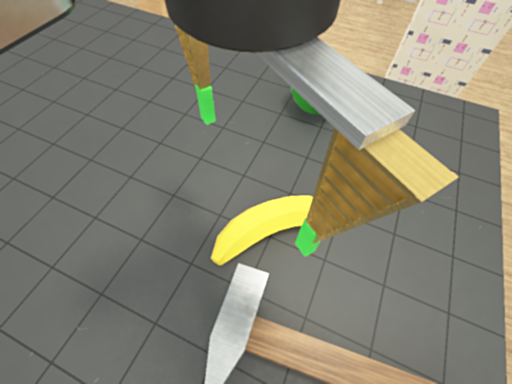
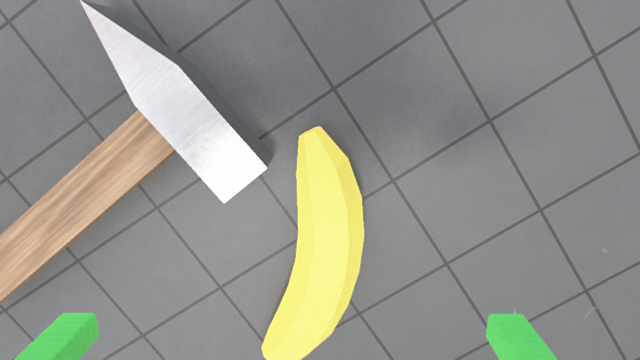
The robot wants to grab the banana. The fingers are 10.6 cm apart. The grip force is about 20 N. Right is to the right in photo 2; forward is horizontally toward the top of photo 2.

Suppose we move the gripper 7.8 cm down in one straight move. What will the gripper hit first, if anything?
Nothing

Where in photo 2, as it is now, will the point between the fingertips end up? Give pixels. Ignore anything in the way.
(304, 223)
